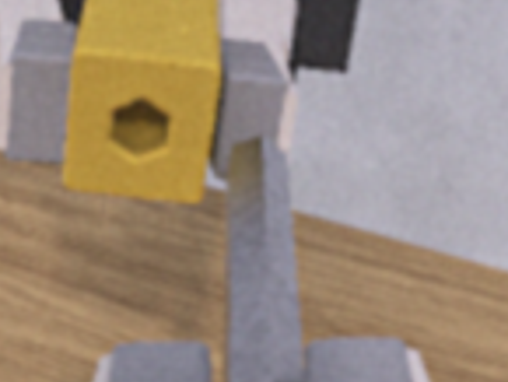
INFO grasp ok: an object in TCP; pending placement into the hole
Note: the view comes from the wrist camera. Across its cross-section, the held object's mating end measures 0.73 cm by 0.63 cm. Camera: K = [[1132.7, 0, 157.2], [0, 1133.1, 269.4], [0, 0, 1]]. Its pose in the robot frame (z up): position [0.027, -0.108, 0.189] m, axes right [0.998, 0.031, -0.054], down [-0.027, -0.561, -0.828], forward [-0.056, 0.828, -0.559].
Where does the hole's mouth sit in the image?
[139, 130]
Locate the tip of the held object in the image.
[256, 161]
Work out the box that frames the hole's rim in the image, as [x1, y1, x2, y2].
[110, 102, 169, 158]
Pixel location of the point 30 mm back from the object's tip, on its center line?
[260, 307]
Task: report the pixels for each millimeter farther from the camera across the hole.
7.7
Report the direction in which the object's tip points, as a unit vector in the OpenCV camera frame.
[0.06, -0.53, 0.84]
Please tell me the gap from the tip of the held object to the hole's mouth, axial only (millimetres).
4.7 mm
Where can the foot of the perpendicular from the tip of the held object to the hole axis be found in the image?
[137, 148]
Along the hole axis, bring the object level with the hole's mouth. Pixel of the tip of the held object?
[254, 143]
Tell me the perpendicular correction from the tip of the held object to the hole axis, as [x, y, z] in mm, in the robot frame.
[-13.6, 0.1, 2.1]
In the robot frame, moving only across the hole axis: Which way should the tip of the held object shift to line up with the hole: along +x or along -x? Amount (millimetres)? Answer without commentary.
-x, 13.6 mm
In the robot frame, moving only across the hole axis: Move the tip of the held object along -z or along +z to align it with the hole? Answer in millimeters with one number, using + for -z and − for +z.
-2.1
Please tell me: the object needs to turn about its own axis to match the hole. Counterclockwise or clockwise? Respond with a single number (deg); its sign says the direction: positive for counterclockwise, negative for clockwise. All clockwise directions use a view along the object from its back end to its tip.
2.3
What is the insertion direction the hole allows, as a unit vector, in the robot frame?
[0.00, 1.00, -0.03]
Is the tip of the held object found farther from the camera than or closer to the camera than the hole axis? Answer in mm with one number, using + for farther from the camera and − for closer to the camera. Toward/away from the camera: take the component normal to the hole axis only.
1.6
